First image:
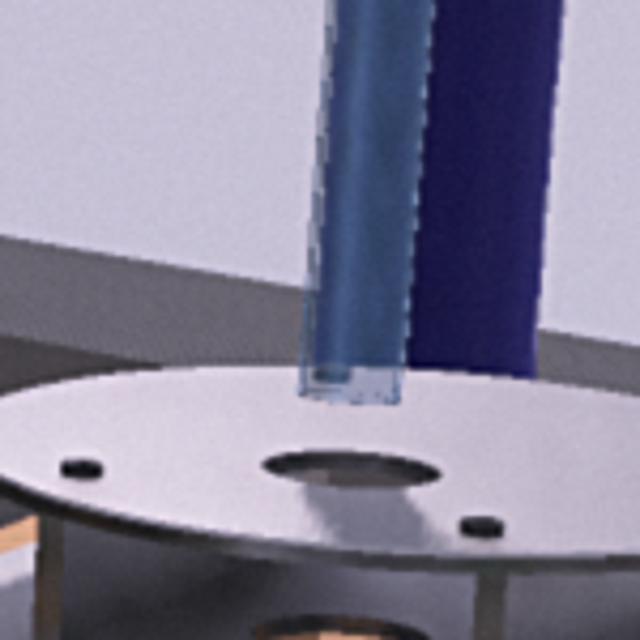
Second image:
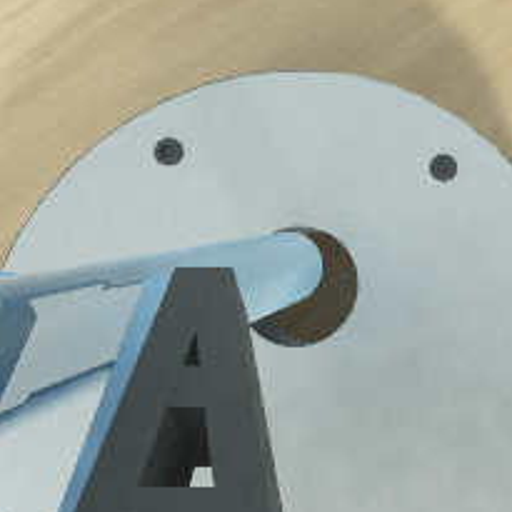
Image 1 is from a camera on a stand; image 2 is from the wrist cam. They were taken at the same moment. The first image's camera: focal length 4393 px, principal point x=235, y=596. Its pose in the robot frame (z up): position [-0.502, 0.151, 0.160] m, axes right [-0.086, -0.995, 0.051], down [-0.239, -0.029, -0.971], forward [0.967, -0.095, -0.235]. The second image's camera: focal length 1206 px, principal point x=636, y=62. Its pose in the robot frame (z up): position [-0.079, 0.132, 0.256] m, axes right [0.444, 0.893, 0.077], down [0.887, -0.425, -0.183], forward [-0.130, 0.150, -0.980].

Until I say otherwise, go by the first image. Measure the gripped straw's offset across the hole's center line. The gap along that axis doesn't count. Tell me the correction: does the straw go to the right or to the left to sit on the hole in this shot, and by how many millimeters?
To the right, 0.7 millimeters

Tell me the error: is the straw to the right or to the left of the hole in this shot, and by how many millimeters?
To the left, 0.7 millimeters

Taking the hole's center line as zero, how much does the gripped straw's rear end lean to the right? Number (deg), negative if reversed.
1.2

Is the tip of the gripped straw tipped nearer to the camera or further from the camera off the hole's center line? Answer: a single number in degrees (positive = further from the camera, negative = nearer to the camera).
-4.3

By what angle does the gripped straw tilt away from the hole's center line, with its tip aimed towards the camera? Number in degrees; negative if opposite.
4.3

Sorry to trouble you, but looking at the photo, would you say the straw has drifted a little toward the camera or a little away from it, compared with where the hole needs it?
toward
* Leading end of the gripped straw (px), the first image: x=348, y=398
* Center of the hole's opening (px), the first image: x=351, y=469
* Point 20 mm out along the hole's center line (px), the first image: x=363, y=262
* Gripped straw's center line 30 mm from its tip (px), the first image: x=374, y=79
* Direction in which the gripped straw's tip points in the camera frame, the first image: [-0.07, 0.98, 0.16]
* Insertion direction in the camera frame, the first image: [-0.05, 0.97, 0.24]
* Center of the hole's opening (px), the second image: x=297, y=286
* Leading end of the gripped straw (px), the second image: x=286, y=267
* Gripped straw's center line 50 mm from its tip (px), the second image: x=183, y=298
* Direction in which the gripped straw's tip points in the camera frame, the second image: [-0.08, 0.11, 0.99]
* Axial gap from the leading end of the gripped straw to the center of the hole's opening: 7.4 mm
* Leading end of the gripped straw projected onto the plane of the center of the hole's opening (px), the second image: x=297, y=268
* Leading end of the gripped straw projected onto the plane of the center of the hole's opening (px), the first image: x=344, y=474
